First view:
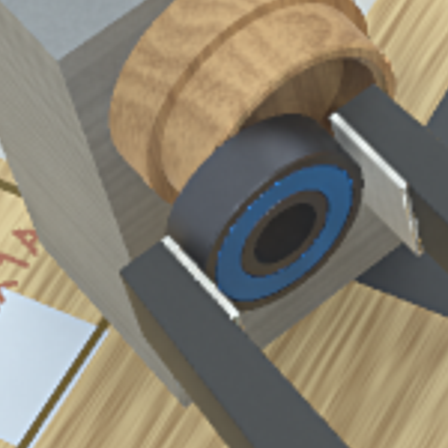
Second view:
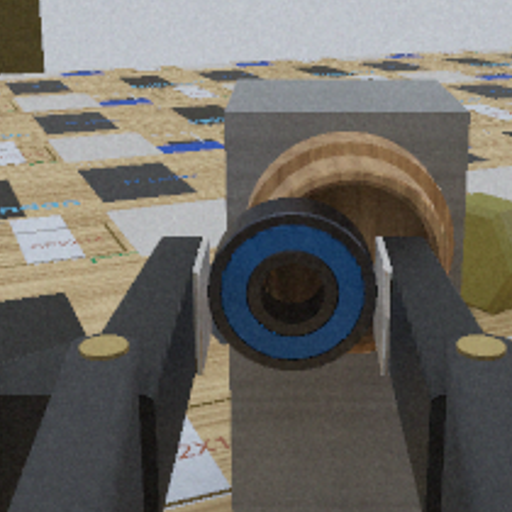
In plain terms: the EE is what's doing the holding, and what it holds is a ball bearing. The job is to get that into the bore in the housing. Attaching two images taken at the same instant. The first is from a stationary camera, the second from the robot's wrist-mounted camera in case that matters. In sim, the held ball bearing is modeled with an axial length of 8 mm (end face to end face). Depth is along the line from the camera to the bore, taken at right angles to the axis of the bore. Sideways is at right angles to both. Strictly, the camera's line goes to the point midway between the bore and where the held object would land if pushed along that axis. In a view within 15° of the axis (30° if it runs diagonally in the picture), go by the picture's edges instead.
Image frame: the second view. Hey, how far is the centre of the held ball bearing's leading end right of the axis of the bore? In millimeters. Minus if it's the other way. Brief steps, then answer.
Leading end at [292, 274], bore at [351, 264]
Gap along the axis ≈ 0.2 mm
Pushed straight in, it lands at [292, 274]
Its miss has a component of 59.9 px left
Scale that way ≈ 6.97 px/mm
Offset = 59.9 / 6.97 = 8.6 mm
Answer: -8.6
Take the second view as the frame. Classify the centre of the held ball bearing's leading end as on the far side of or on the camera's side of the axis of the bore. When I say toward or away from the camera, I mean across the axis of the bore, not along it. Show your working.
The second view: leading end at [292, 274], bore at [351, 264]
The first view: leading end at [247, 193], bore at [302, 143]
Let g be the gap along the axis, d the offset away from the second view's camera, and s the offset to the right in the second view
s ≈ -8.6 mm
In the second view it looks -0.1 mm out along the axis: 0.35 g + 0.93 d + 0.09 s = -0.1
In the first view it looks -0.4 mm out along the axis: 0.85 g + 0.53 d + 0.1 s = -0.4
Solving: g = 0.1 mm, d = 0.7 mm
Answer: Far side
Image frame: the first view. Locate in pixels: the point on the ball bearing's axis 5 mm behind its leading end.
[272, 220]
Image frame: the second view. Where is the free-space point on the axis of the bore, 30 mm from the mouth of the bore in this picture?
[368, 356]
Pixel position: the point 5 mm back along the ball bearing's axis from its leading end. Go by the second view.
[292, 287]
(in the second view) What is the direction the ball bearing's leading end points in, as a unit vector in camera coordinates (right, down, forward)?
[0.00, -0.27, 0.96]
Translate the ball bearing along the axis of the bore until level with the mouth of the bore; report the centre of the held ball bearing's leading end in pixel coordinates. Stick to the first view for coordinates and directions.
[246, 193]
